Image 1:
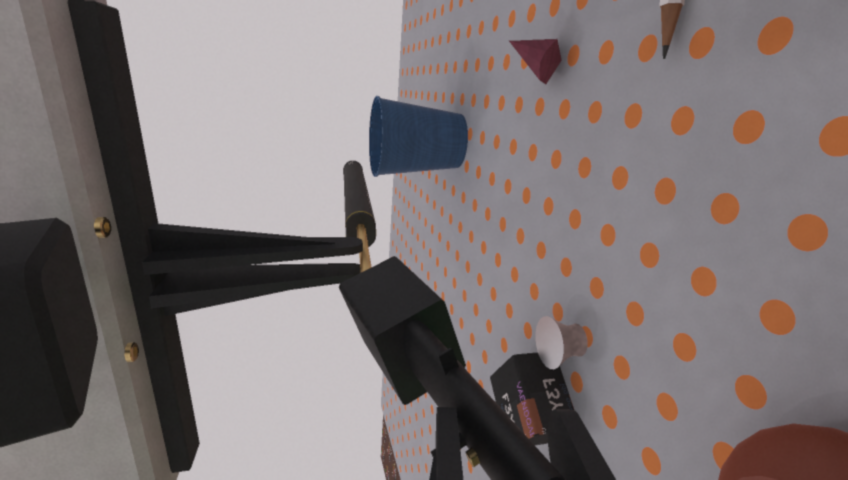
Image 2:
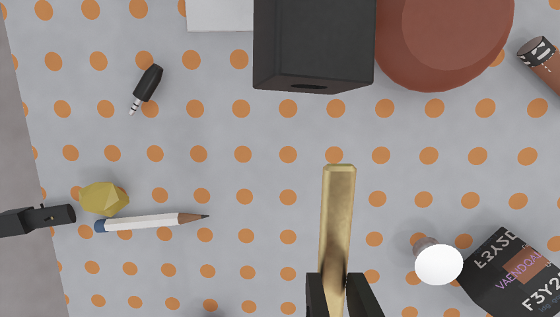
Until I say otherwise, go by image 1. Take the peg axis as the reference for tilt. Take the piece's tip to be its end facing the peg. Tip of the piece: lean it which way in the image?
Right

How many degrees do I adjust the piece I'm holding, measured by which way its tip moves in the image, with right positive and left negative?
16°

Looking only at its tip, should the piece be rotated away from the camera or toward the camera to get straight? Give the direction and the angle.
Away from the camera, 3°

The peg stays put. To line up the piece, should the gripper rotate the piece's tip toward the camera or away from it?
Rotate the tip 3° away from the camera.

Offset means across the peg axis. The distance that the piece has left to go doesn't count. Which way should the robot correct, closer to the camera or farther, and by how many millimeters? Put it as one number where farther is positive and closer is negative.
+5.6 mm

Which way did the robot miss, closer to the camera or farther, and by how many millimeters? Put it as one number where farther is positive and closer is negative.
-5.6 mm

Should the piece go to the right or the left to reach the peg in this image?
The left

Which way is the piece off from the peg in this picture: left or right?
right

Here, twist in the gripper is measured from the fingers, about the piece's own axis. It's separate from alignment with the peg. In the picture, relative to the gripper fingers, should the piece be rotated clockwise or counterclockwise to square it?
It should be rotated clockwise.

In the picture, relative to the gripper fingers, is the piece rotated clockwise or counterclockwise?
It's rotated counterclockwise.

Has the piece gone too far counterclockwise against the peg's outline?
Yes
